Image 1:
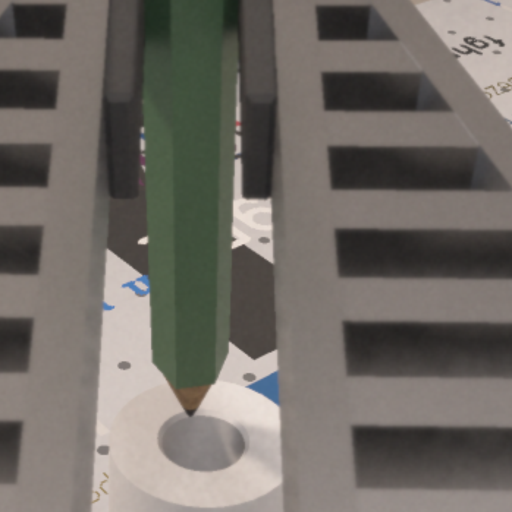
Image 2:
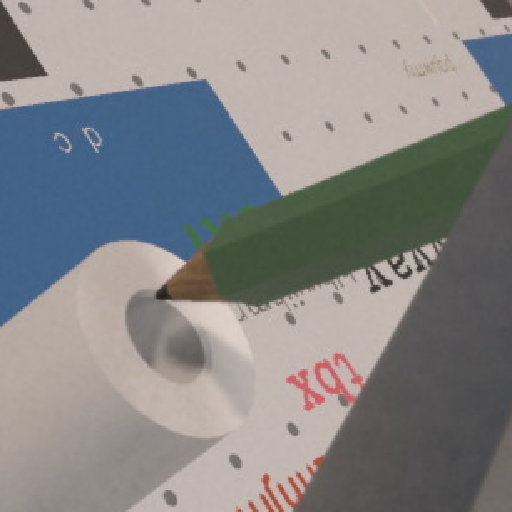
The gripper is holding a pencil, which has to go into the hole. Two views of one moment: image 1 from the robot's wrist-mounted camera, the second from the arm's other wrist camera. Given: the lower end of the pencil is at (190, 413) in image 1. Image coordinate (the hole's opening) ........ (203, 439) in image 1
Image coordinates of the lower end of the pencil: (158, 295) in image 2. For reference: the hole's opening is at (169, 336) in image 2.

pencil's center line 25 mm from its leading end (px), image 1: (190, 282)
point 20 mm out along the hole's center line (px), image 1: (209, 285)
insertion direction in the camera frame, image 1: [-0.02, 0.93, 0.38]
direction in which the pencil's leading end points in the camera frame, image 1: [0.01, 0.73, 0.68]
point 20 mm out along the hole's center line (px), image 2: (328, 212)
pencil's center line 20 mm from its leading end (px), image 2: (307, 237)
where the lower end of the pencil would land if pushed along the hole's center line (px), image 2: (155, 297)
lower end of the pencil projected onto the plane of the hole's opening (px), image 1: (190, 415)
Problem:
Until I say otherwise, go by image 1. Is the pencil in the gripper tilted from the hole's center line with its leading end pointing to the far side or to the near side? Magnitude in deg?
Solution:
far side, 21 degrees
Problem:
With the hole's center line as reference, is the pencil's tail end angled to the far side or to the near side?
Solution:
near side
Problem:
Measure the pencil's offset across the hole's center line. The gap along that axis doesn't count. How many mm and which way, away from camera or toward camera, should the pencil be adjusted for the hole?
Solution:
4 mm toward the camera.
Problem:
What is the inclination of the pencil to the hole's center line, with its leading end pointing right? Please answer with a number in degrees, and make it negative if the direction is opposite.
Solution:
1
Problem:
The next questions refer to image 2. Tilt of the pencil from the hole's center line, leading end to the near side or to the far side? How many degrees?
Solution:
far side, 17 degrees
